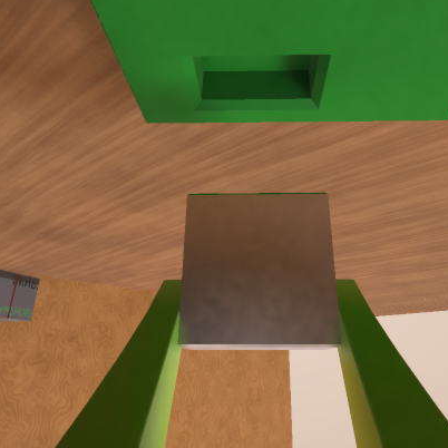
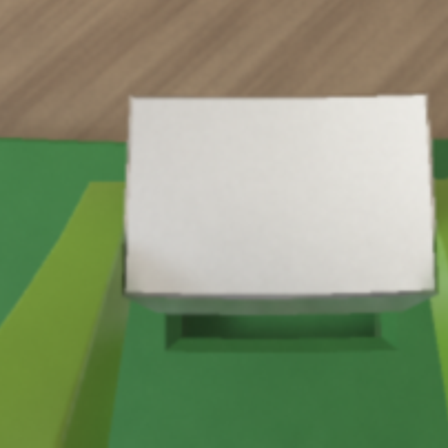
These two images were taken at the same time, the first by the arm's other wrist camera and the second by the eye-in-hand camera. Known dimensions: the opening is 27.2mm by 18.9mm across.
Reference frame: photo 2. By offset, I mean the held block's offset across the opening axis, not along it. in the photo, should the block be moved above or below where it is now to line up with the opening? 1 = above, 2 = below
2
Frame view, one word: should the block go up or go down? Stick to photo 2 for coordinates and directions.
down
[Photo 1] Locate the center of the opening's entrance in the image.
[256, 85]
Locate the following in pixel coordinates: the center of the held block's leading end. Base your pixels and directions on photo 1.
[257, 206]
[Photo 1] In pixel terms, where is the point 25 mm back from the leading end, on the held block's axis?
[259, 345]
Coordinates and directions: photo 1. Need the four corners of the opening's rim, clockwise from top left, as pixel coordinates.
[191, 61], [320, 60], [311, 105], [201, 106]
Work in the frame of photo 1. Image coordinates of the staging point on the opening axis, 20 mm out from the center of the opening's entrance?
[256, 166]
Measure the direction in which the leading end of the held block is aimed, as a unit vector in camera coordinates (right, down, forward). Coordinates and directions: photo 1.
[0.00, -0.88, 0.48]
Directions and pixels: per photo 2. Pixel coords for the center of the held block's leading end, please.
[280, 235]
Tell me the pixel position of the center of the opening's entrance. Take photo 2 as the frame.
[281, 271]
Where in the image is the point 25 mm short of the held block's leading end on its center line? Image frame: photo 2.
[279, 195]
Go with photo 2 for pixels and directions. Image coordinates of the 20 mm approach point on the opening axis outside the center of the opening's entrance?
[281, 256]
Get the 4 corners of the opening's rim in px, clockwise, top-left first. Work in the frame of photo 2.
[182, 203], [378, 202], [382, 336], [179, 337]
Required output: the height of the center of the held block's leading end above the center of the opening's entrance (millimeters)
28.2 mm
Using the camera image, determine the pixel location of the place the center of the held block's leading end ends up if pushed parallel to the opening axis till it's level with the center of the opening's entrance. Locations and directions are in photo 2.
[280, 260]
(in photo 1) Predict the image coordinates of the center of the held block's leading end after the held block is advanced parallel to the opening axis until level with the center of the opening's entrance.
[256, 89]
